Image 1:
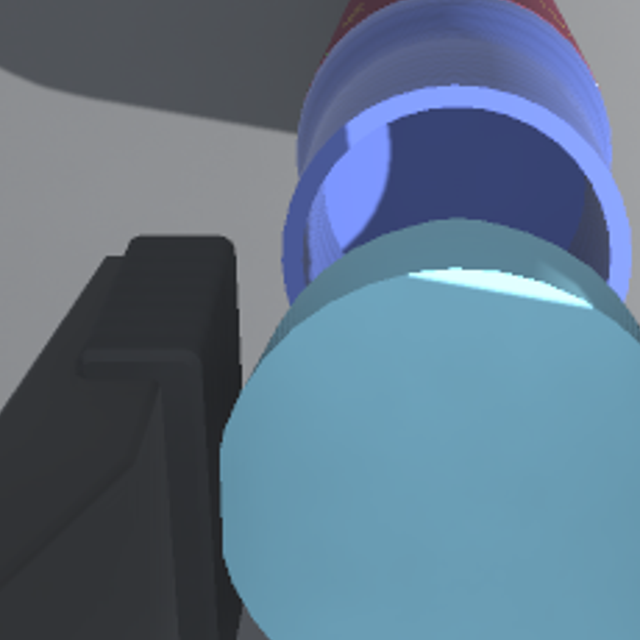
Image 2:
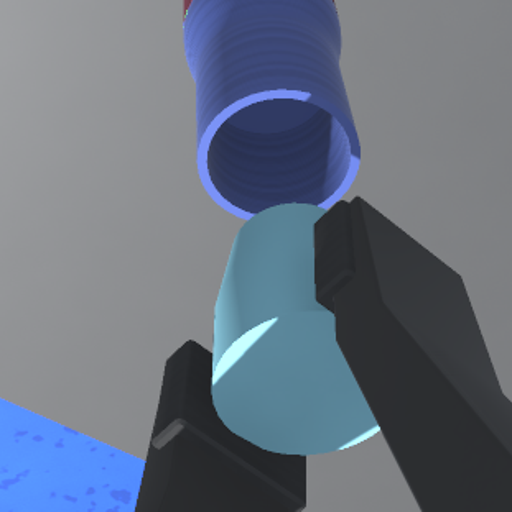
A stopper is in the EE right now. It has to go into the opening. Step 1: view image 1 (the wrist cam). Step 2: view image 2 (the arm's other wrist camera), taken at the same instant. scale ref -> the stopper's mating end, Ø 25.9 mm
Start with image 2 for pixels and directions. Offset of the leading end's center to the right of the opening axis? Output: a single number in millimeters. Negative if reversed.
0.0

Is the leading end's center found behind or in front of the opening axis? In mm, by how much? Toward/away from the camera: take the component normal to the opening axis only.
0.0 mm
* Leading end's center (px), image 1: (458, 350)
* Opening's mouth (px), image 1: (456, 259)
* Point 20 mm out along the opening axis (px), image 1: (458, 328)
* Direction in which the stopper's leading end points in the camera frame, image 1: [0.01, -0.27, 0.96]
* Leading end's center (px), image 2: (292, 251)
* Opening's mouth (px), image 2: (279, 159)
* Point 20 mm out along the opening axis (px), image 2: (288, 229)
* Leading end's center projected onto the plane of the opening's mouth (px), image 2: (279, 159)
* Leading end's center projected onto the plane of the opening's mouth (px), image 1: (456, 259)
